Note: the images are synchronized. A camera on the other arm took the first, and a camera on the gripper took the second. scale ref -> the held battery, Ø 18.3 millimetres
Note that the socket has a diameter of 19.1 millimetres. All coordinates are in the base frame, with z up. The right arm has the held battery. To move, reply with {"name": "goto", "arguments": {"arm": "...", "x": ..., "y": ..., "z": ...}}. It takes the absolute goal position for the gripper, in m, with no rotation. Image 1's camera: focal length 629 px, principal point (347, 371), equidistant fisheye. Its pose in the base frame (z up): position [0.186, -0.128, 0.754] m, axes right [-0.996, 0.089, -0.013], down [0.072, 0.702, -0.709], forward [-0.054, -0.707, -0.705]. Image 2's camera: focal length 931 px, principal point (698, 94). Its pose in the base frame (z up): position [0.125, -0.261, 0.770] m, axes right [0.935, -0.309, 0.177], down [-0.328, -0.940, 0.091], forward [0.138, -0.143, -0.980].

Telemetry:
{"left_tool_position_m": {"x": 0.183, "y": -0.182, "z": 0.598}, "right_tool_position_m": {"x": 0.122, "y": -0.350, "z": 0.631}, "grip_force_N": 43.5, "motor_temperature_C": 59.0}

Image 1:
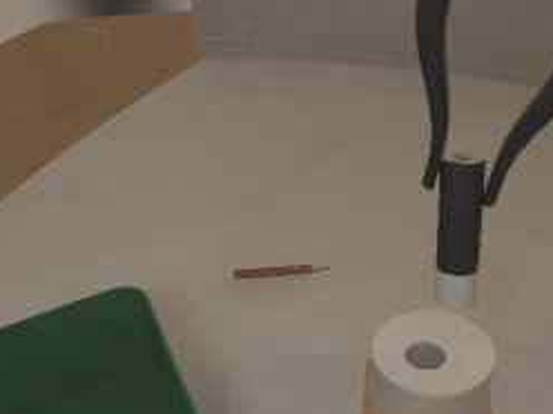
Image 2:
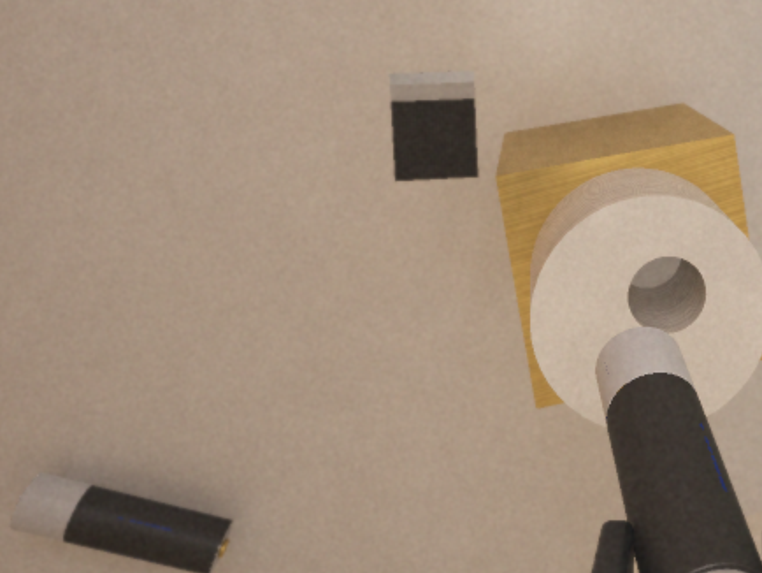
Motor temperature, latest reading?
59.0 C
